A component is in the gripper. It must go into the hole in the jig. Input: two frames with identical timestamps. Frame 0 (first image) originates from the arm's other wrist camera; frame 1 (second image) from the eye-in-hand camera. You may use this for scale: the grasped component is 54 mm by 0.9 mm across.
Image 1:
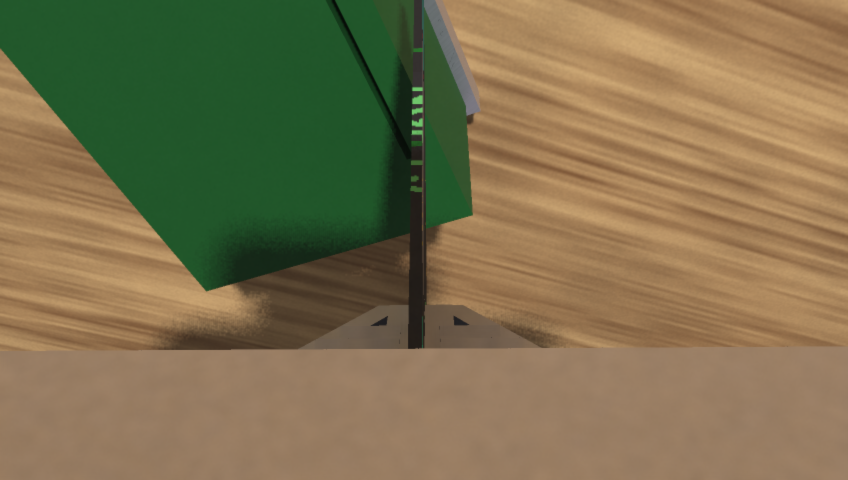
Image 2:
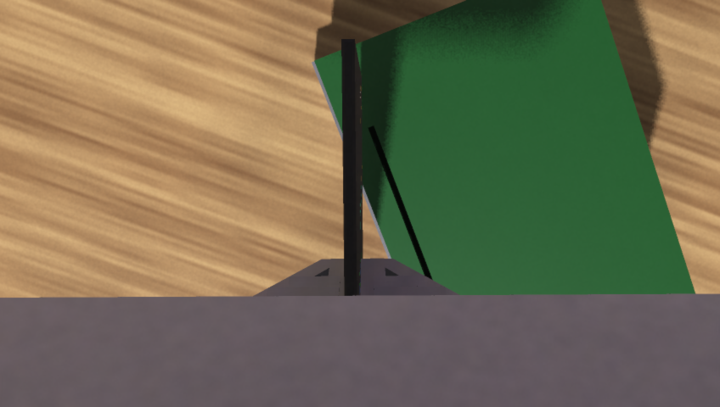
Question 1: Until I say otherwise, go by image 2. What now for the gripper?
Turn the component 21° counterclockwise, as seen from its back end. Shift the component 11.9 mm right and 8.1 mm down in the image. Then push it straight in.
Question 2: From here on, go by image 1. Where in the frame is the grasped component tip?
(421, 89)
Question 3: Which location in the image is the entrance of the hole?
(342, 24)
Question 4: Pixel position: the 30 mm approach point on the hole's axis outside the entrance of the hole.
(324, 144)
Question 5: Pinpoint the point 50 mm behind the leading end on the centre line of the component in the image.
(420, 346)
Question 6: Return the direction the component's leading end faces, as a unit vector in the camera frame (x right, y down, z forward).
[0.00, -0.69, 0.73]
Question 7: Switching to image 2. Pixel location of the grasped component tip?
(360, 215)
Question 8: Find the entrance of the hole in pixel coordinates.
(417, 249)
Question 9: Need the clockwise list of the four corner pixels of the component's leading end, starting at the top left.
(357, 84), (361, 84), (363, 338), (359, 338)
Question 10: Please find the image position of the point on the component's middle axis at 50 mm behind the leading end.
(357, 283)
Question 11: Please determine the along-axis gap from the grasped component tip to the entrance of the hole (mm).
5.1 mm
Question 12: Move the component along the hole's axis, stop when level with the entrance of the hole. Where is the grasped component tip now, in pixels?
(360, 210)
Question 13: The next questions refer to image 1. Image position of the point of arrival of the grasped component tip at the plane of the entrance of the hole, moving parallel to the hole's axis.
(421, 71)
